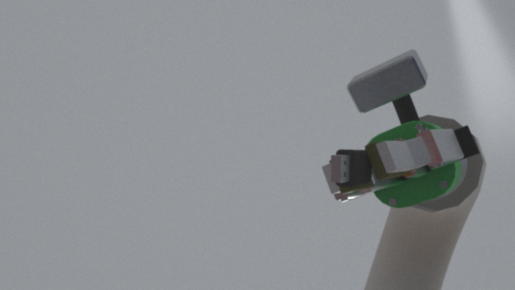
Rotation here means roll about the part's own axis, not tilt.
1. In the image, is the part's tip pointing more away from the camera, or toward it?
toward
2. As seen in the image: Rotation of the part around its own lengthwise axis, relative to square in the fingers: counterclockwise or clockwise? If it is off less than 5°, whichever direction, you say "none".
clockwise
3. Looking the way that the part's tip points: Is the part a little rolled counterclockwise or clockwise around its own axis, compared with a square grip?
counterclockwise
